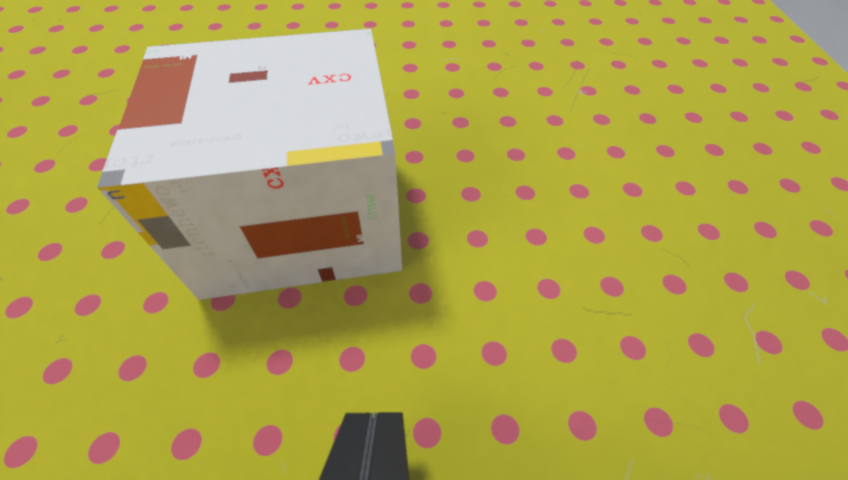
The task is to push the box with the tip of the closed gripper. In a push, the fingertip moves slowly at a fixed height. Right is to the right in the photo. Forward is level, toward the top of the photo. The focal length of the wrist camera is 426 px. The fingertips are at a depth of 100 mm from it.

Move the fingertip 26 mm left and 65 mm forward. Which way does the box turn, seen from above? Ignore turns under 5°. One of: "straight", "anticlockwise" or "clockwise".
straight

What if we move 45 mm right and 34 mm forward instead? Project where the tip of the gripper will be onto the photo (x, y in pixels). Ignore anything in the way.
(541, 323)
